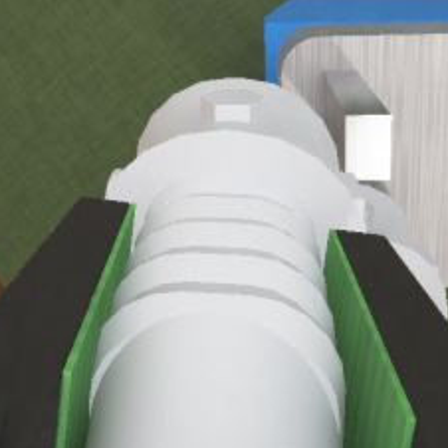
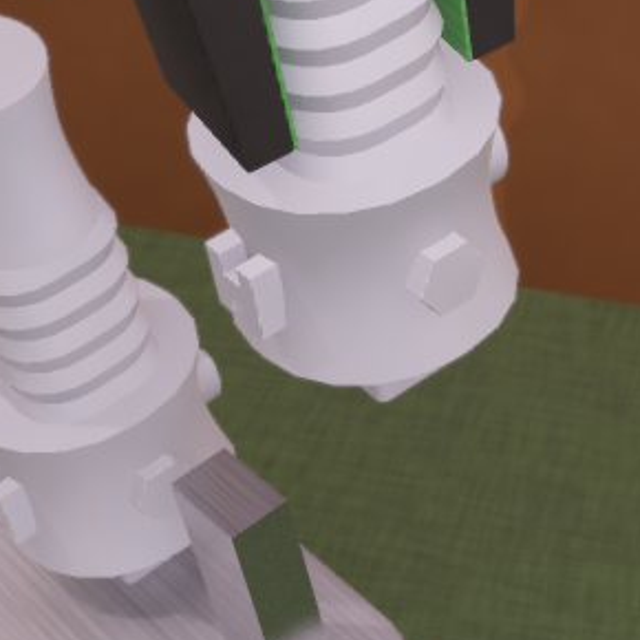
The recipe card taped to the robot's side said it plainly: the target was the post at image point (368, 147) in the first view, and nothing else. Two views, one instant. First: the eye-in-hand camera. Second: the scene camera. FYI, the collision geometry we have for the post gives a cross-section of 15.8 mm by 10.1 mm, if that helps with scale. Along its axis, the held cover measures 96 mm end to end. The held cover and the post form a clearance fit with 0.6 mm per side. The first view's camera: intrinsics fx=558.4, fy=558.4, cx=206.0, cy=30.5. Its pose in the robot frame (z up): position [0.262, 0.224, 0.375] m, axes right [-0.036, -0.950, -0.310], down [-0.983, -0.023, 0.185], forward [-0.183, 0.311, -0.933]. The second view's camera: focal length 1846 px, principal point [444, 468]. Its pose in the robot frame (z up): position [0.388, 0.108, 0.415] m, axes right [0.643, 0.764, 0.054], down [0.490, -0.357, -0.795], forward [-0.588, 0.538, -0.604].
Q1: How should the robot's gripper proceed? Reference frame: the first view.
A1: Move the held cover 28.7 mm right and 9.2 mm away from the camera. Then slide it straight on.
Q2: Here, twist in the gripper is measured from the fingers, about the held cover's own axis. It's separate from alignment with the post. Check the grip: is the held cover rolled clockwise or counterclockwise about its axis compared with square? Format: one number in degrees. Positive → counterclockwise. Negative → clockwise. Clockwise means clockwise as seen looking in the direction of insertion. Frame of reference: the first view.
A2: 6.8
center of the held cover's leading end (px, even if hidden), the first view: [237, 160]
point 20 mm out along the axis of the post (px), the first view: [389, 187]
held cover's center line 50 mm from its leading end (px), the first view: [224, 313]
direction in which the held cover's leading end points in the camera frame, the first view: [0.09, -0.16, 0.98]
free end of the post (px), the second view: [227, 492]
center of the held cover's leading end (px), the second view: [382, 335]
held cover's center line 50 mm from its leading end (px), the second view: [331, 47]
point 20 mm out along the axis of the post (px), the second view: [196, 394]
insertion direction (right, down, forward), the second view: [0.13, 0.68, 0.72]
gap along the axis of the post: 11.6 mm
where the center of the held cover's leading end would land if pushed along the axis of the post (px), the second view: [394, 391]
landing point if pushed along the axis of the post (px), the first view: [238, 139]
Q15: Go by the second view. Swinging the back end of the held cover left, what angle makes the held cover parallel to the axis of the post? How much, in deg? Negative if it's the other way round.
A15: 1.5
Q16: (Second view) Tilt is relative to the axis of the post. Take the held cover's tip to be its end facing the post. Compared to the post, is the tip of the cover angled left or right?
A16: Left.
